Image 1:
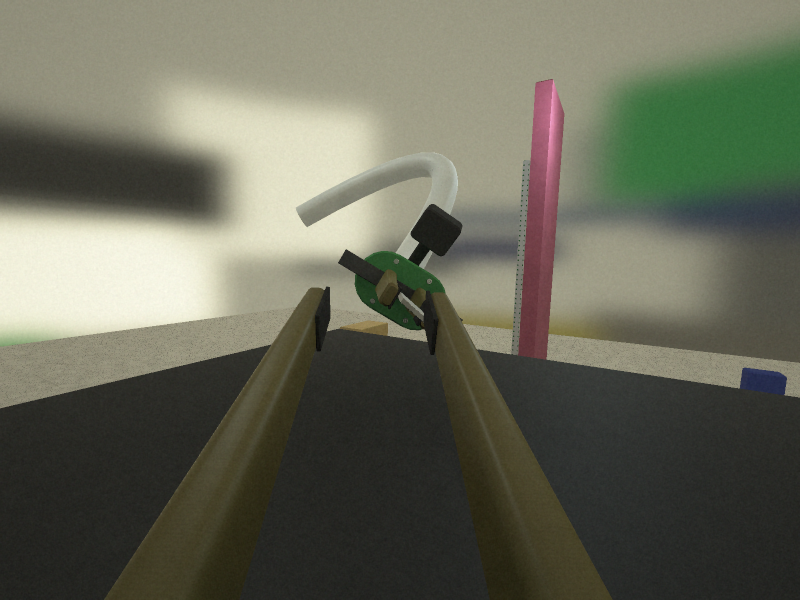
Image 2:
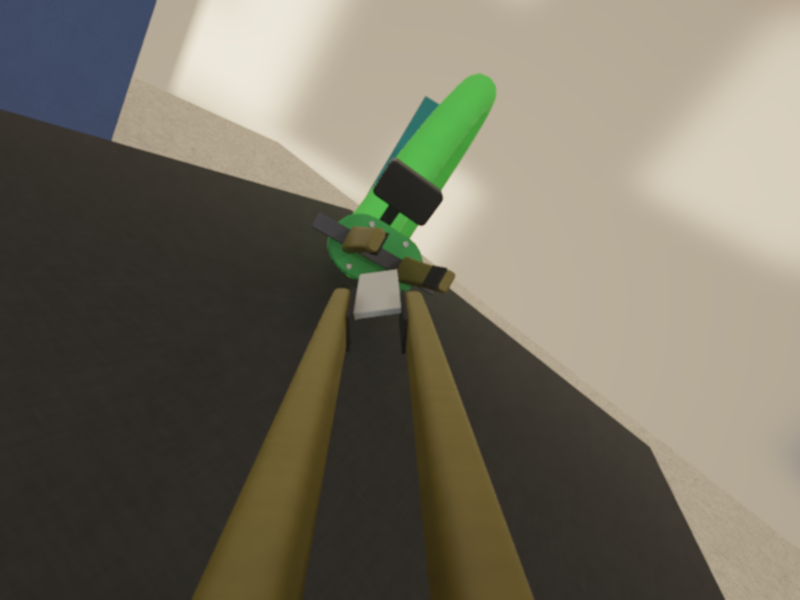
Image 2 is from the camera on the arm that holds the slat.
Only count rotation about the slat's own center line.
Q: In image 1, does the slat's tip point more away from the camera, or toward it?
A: toward

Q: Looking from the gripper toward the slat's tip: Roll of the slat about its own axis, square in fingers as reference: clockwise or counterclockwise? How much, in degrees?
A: 10.6° counterclockwise

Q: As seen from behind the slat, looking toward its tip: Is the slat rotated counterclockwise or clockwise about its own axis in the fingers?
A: counterclockwise

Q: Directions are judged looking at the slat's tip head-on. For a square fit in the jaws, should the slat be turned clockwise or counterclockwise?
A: counterclockwise
